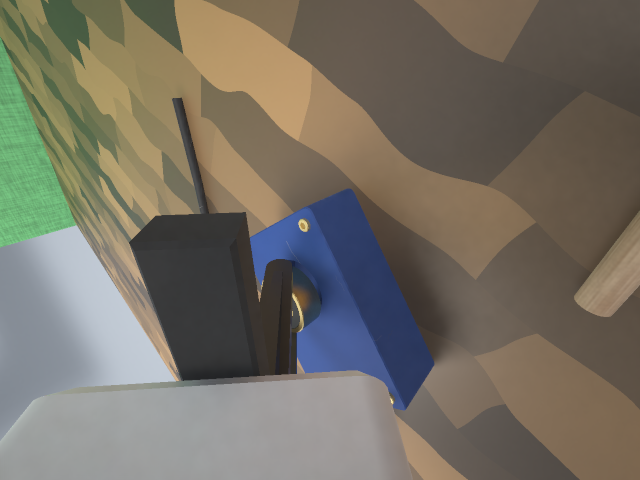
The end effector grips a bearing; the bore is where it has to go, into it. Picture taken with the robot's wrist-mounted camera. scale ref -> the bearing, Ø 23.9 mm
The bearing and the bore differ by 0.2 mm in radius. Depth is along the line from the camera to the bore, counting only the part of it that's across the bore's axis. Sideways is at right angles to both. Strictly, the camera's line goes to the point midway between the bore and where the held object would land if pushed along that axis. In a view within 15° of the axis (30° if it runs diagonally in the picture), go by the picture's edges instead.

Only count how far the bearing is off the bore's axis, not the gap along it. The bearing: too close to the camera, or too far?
Too close
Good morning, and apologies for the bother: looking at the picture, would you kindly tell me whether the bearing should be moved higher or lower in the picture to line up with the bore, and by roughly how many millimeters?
Higher, by 1.7 mm
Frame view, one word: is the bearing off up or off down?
down
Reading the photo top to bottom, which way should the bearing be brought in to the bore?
Toward the top
